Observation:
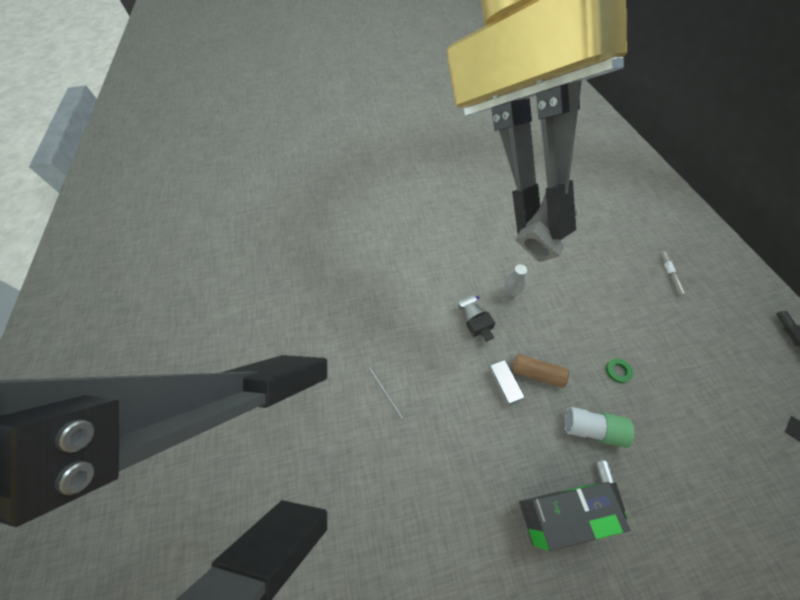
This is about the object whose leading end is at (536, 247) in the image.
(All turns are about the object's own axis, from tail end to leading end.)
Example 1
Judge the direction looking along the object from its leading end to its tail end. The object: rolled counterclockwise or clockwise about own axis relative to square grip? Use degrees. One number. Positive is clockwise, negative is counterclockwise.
-24
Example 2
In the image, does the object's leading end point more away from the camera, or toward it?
toward
